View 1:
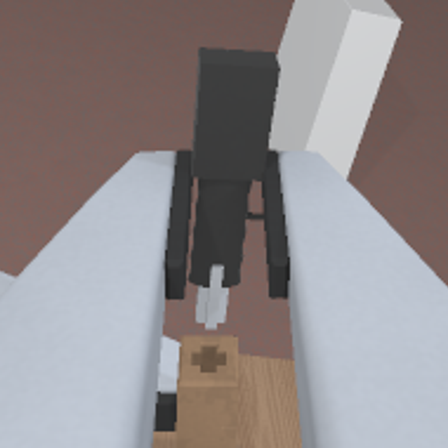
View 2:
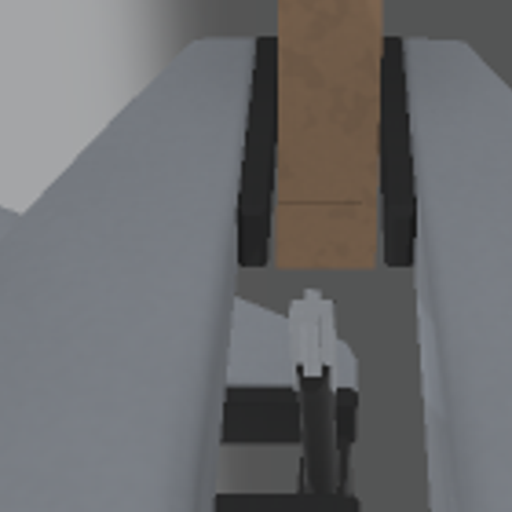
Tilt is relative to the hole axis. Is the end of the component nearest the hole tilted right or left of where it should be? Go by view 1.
left
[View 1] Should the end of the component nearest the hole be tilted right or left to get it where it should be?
right
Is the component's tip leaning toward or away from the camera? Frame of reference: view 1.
It's leaning toward the camera.
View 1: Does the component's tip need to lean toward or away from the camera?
It needs to lean away from the camera.
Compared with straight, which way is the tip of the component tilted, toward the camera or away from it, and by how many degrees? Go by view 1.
Toward the camera, 3°
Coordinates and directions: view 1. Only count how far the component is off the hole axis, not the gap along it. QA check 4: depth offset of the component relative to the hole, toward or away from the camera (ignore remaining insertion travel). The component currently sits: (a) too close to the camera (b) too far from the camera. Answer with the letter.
a
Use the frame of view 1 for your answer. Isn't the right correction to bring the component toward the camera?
No
